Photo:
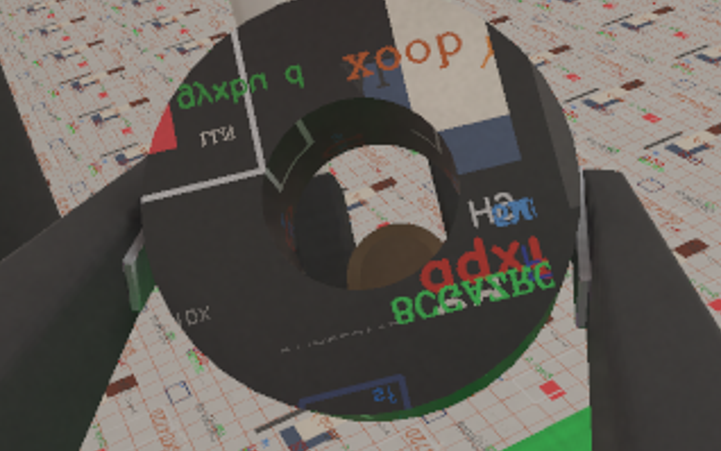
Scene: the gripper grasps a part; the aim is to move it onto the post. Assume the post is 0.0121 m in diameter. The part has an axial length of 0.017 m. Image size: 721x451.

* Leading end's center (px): (378, 227)
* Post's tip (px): (399, 272)
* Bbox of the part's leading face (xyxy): [188, 48, 568, 420]
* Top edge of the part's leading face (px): (382, 47)
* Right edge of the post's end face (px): (437, 272)
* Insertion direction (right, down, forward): [0.02, 0.22, 0.98]
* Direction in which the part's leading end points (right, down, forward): [0.02, 0.22, 0.98]
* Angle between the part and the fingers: 42 degrees
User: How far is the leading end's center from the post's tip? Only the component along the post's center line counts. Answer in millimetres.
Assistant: Hard to tell from nearly end-on: about 0 to 3 mm. A side view would settle it.
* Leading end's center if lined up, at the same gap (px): (398, 271)
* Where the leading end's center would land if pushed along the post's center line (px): (379, 229)
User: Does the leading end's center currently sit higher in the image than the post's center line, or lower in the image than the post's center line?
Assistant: Higher
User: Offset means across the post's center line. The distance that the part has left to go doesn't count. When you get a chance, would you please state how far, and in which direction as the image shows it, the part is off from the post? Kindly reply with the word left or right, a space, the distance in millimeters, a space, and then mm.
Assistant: left 2.2 mm
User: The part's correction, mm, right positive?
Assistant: 2.2 mm
